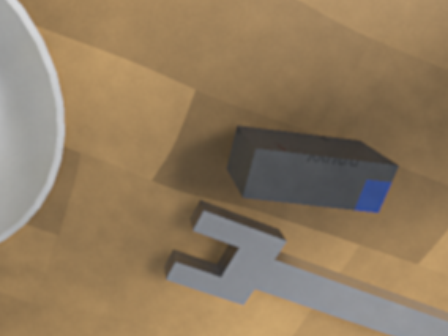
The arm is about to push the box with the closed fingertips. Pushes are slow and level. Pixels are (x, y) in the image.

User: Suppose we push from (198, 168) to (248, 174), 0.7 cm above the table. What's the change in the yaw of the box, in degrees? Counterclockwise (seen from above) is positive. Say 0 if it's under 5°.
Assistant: 7

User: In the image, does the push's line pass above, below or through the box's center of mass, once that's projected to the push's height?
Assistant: Below it

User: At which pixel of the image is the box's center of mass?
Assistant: (304, 167)

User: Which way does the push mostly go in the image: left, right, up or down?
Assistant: right
